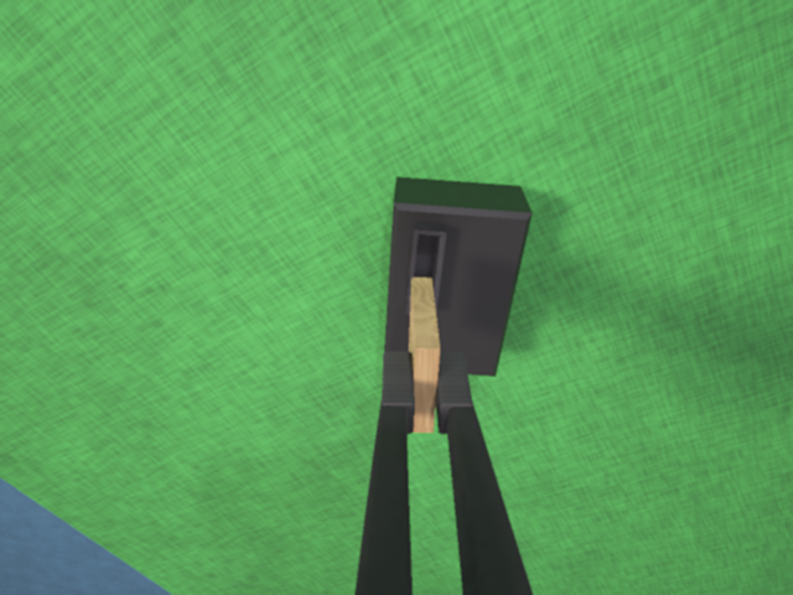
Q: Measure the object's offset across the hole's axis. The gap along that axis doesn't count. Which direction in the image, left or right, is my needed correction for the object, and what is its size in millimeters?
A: Right, 2.2 mm
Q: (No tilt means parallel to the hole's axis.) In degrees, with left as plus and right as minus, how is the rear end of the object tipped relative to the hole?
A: -2°
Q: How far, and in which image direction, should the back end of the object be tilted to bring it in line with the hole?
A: 2° to the left
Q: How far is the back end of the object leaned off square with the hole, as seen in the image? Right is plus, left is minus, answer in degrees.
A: 2°
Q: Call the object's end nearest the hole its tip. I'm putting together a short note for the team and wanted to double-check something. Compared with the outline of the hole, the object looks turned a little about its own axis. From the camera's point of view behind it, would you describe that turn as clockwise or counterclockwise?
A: Counterclockwise
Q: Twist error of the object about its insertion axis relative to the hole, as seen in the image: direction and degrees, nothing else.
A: counterclockwise 3°
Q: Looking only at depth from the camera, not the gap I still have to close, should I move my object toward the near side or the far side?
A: Toward the near side.
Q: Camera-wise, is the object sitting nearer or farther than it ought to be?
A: farther
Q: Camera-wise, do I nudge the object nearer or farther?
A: nearer
